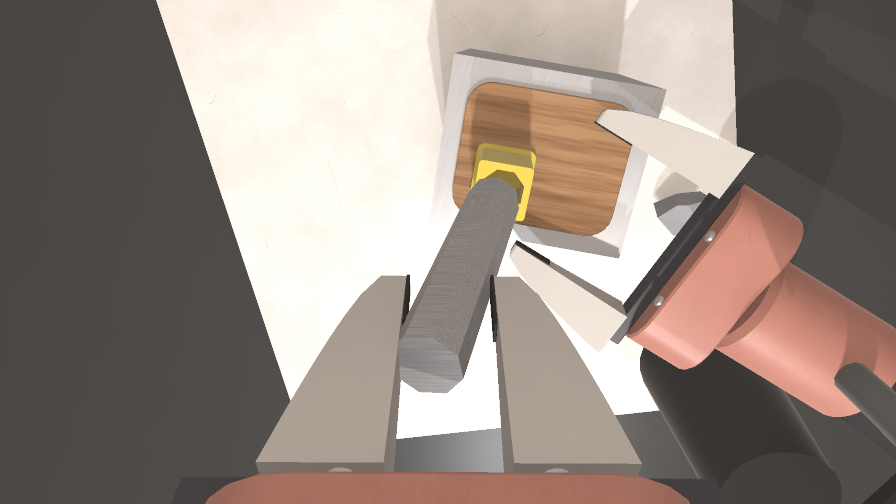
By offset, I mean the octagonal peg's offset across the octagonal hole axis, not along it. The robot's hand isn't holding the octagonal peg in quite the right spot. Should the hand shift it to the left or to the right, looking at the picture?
It should shift it to the right.

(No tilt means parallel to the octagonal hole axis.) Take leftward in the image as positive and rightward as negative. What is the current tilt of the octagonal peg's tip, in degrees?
-9°

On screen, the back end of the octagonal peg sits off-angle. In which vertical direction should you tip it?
Up

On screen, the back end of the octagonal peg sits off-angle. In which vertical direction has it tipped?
Down

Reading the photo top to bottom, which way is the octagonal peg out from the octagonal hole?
Toward the top
